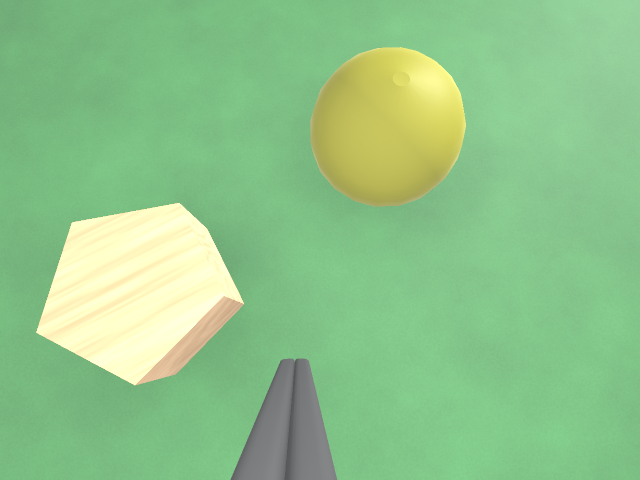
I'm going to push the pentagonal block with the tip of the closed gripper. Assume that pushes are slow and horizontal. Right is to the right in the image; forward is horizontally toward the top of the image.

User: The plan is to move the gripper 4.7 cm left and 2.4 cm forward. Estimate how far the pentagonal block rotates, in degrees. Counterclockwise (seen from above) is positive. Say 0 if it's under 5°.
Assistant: 0

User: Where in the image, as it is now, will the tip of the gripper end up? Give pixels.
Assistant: (179, 304)

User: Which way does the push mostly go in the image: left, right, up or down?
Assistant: left

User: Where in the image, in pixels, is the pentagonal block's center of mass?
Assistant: (151, 290)
